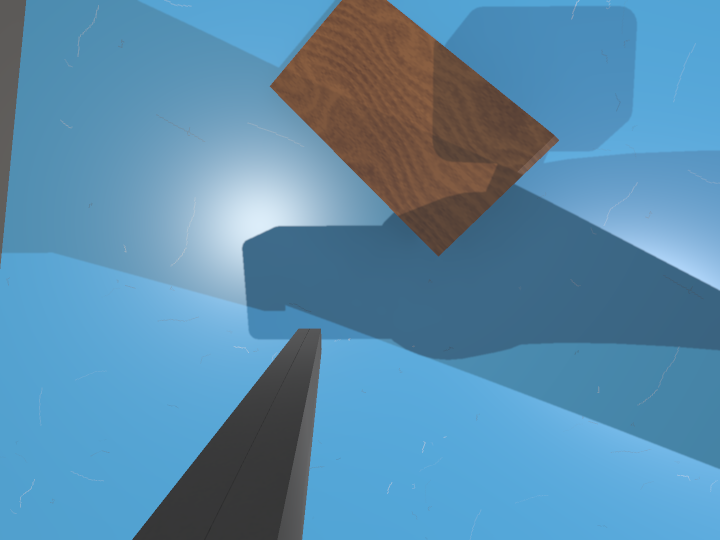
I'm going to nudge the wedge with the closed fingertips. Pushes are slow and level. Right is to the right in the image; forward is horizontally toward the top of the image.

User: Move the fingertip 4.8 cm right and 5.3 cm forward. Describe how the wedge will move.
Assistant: It slides, and turns counterclockwise by about 20° (seen from above).

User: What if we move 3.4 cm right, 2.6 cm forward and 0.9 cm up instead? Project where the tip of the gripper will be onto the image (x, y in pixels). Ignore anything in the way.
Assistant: [402, 279]

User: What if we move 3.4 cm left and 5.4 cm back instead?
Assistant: [235, 455]
